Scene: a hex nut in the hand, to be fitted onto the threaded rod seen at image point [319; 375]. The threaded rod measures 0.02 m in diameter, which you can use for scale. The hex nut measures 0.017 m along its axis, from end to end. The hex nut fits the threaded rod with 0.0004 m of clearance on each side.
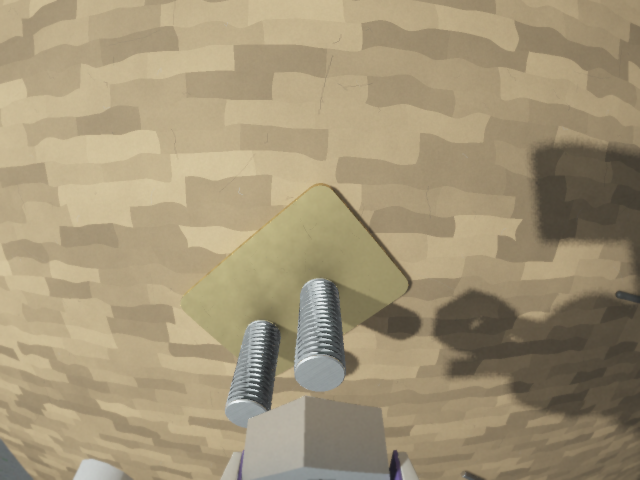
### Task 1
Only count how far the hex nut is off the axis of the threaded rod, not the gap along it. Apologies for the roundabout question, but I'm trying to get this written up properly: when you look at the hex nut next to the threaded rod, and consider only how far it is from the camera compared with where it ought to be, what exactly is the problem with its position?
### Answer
It's too close to the camera
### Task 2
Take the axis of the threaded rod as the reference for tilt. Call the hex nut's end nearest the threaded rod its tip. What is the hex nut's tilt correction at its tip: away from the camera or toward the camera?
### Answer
The tip needs 11° away from the camera.
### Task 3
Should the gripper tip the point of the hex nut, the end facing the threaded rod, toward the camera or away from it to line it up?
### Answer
Away from it
